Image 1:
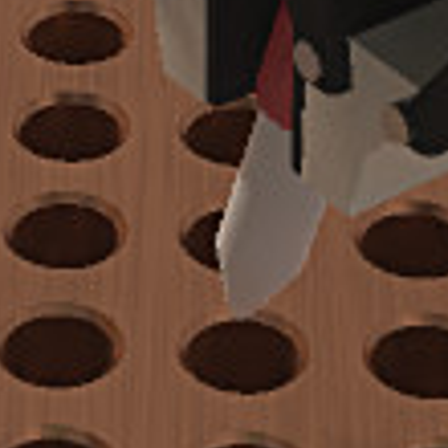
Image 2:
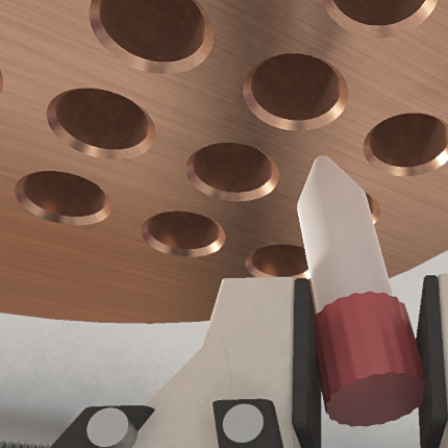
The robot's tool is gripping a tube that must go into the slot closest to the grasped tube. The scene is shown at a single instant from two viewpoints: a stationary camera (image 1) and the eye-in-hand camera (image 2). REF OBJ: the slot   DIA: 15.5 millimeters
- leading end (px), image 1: x=239, y=311
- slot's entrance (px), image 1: x=243, y=349
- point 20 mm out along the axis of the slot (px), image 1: x=252, y=233
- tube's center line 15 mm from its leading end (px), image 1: x=269, y=225
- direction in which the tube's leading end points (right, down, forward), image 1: [-0.19, 0.68, 0.71]
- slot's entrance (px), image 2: x=296, y=94
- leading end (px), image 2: x=322, y=162
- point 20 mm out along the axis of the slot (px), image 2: x=298, y=187
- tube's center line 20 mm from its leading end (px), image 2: x=342, y=248
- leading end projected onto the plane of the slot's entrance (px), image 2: x=320, y=111
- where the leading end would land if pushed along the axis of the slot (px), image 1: x=234, y=377
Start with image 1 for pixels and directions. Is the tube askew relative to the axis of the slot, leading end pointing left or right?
left
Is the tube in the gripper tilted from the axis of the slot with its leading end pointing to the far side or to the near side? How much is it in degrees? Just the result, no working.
1° to the far side
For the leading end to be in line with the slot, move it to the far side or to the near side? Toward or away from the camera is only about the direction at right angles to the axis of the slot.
far side
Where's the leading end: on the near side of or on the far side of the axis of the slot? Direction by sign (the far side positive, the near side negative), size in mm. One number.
-5.7
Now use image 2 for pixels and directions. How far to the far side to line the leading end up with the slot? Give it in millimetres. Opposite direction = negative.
-4.0
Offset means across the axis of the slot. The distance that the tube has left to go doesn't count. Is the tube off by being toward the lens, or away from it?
Away from the lens, 4.0 mm.
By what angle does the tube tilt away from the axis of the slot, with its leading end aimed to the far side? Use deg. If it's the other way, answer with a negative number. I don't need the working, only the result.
+9
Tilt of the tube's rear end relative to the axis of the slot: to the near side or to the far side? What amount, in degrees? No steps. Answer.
9° to the near side
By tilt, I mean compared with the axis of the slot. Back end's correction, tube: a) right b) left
b
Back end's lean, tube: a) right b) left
a
